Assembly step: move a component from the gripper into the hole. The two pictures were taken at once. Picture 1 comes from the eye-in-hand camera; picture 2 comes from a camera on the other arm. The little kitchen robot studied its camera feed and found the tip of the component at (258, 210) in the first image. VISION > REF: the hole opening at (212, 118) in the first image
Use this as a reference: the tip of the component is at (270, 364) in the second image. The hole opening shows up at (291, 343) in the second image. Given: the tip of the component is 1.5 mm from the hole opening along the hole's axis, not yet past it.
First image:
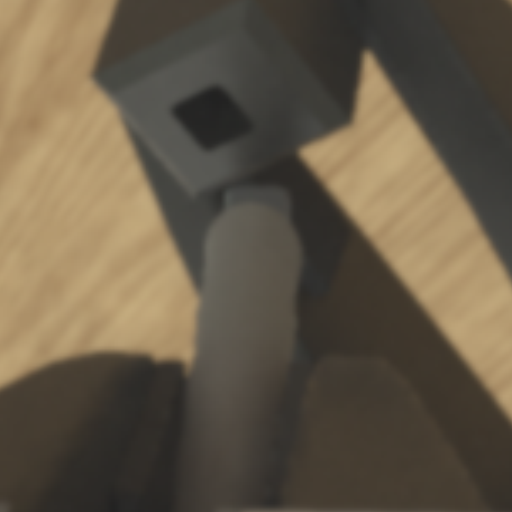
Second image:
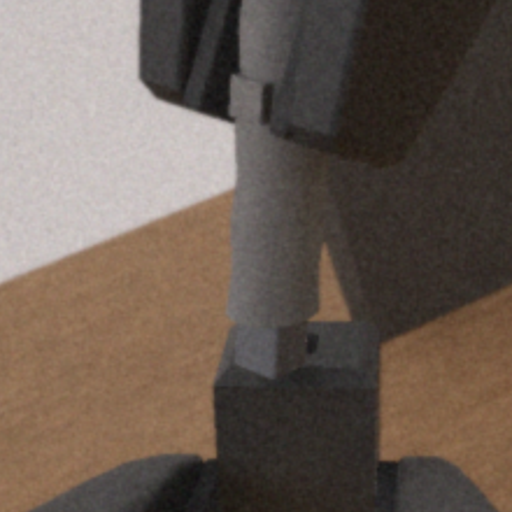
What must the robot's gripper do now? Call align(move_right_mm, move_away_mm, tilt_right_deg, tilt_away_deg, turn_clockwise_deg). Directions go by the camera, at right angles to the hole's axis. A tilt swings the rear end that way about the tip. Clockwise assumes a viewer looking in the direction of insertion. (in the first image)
align(-4.6, -5.9, -4, 4, -34)
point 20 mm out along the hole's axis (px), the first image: (161, 312)
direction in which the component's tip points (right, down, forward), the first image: [0.02, -0.62, 0.78]
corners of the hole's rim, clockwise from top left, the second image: (268, 333), (319, 333), (315, 354), (263, 354)
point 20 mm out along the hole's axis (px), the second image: (285, 121)
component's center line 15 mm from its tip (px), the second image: (281, 192)
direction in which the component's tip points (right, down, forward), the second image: [-0.10, 0.90, 0.43]
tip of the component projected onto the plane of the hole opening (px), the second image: (271, 380)
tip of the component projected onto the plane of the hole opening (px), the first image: (261, 197)
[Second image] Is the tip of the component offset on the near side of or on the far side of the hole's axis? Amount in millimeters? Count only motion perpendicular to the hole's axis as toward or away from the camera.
7.3 mm to the near side
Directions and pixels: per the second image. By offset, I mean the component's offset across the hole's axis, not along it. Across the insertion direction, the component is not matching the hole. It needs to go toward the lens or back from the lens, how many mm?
Back from the lens, 7.3 mm.
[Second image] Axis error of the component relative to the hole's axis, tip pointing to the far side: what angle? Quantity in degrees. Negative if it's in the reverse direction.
1
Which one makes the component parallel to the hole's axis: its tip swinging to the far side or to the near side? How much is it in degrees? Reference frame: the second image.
1° to the near side
